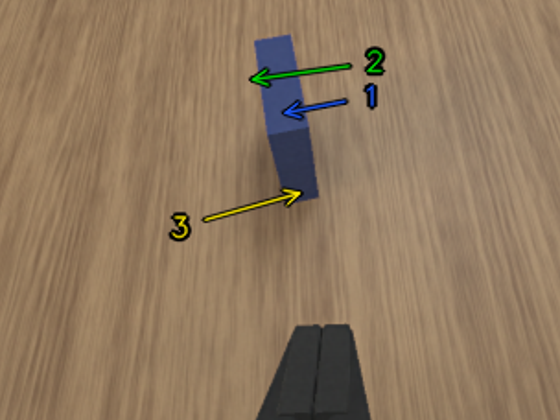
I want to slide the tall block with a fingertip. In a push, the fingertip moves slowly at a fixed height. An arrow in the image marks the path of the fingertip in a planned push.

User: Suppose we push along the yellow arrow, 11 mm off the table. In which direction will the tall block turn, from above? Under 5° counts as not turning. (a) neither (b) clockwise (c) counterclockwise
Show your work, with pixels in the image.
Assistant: The push goes from (204, 219) to (299, 193).
In the image, it goes mostly right.
The center of mass is at (288, 123). Projected to the push's height, it's at (293, 149).
The push's line passes below the center of mass.
Pushing right, below the center of mass, turns it counterclockwise.
Answer: c
